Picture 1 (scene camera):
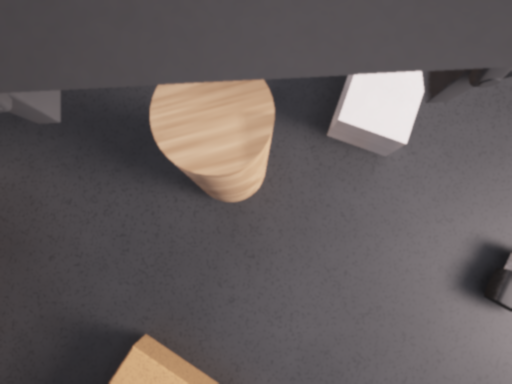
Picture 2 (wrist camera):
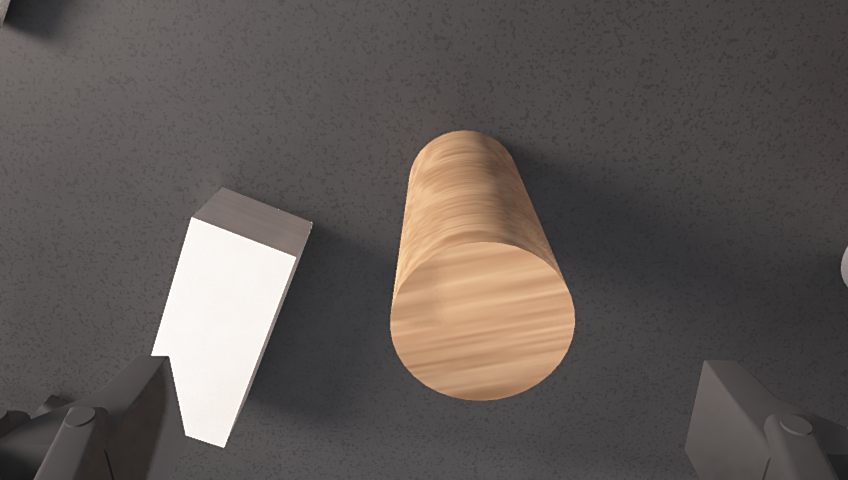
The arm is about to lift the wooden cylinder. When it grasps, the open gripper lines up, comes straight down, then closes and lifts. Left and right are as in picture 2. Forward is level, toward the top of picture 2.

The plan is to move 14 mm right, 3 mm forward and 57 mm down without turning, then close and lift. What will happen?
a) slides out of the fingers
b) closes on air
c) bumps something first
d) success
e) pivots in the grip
d

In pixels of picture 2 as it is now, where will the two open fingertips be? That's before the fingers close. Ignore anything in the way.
(299, 269) and (666, 271)

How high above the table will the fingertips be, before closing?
83 mm

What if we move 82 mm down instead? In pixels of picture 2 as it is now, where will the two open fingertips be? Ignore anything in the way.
(274, 244) and (596, 246)

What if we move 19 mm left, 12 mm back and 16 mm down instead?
(136, 398) and (581, 403)

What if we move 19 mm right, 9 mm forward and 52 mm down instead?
(310, 258) and (693, 260)

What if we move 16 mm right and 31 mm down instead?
(285, 325) and (707, 328)

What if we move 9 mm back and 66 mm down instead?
(265, 290) and (605, 293)
